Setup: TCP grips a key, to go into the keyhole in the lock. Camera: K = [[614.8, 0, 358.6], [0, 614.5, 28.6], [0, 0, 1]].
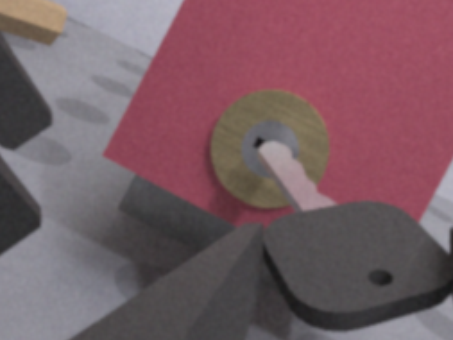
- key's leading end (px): (270, 146)
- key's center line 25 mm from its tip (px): (310, 198)
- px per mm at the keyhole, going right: 4.3
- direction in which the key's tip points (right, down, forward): [-0.44, -0.24, 0.87]
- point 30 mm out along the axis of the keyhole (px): (246, 184)
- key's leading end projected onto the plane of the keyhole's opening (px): (271, 143)
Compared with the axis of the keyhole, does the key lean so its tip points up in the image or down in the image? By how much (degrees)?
13° up
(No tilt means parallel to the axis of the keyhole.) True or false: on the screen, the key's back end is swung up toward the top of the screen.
False
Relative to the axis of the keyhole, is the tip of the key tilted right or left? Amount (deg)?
26° left
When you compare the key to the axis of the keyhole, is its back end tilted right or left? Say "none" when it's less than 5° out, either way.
right
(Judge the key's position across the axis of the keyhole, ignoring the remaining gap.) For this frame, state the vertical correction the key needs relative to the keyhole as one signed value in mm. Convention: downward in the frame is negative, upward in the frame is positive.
-1.3 mm
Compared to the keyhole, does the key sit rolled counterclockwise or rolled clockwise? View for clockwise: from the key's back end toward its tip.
counterclockwise
